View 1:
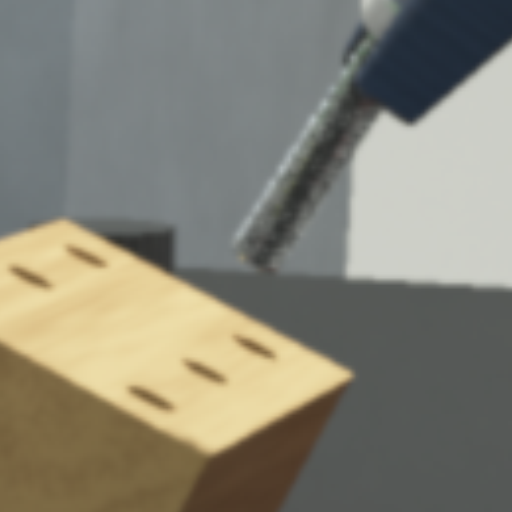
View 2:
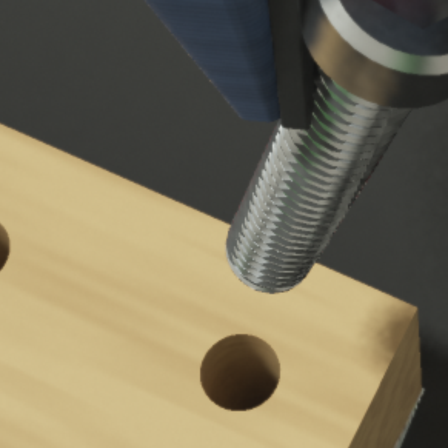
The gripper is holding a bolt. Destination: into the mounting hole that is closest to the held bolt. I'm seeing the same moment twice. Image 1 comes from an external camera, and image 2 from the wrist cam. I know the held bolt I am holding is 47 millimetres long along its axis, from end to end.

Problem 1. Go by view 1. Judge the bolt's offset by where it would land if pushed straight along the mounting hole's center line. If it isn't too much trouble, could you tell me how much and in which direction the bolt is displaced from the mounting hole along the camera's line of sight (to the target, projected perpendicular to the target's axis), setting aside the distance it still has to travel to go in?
5 mm toward the camera
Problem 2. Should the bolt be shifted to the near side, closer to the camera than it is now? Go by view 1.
No
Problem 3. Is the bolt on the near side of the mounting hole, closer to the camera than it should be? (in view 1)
Yes
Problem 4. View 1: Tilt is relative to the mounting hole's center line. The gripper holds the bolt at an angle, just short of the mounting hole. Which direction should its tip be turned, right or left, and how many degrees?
Right, 4.6 degrees
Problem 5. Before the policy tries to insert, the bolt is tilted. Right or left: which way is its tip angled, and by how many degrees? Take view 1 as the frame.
Left, 4.6 degrees
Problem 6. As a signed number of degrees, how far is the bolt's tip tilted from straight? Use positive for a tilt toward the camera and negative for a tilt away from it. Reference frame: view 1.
-16.1°
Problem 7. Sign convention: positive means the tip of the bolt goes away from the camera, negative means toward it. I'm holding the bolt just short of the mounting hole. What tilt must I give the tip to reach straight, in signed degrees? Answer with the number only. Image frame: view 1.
-16.1
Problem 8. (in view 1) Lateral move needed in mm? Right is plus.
-4 mm
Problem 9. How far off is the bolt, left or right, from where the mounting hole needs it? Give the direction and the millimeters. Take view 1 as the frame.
4 mm right
